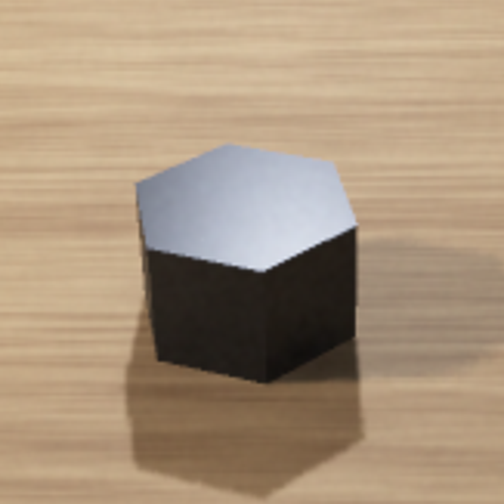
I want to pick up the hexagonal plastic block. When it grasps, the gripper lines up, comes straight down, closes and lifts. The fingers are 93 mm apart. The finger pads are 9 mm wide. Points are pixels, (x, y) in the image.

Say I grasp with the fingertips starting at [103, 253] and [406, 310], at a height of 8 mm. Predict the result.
It's held firmly, and lifts cleanly.
